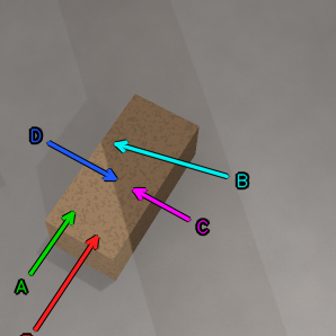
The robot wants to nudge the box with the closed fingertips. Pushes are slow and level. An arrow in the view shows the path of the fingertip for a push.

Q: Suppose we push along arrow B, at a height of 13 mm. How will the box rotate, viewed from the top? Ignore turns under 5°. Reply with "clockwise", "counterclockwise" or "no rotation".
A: counterclockwise

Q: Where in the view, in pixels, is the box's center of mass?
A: (125, 185)

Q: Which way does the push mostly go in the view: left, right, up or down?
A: left
